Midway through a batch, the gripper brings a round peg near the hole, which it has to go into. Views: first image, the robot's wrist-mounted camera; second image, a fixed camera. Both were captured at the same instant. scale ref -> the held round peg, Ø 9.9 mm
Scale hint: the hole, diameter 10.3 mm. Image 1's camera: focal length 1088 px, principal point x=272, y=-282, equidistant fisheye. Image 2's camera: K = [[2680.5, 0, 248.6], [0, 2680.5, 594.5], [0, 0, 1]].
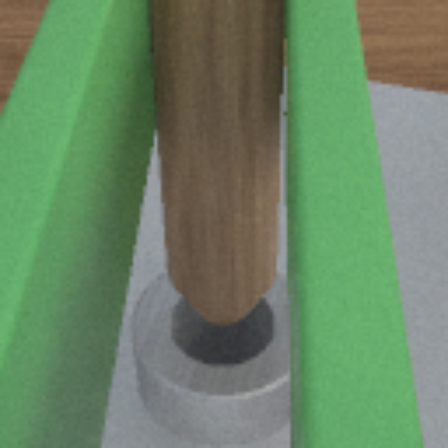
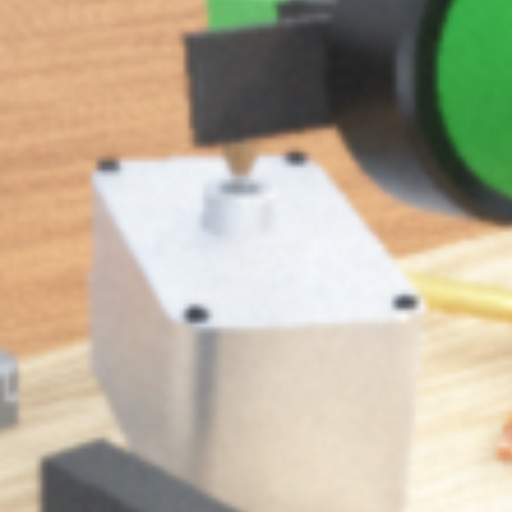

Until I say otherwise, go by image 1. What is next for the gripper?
It's lined up and straight, so slide it straight in.
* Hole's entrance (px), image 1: x=222, y=323
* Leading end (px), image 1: x=222, y=303
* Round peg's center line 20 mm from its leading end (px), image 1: x=219, y=166
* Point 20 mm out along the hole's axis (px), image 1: x=218, y=193
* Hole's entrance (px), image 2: x=238, y=188
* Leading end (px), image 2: x=239, y=174
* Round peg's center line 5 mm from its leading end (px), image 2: x=240, y=154
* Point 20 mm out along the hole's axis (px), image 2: x=242, y=108
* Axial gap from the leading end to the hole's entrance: 3.4 mm
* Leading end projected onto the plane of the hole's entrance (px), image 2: x=239, y=187
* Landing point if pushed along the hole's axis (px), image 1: x=223, y=323
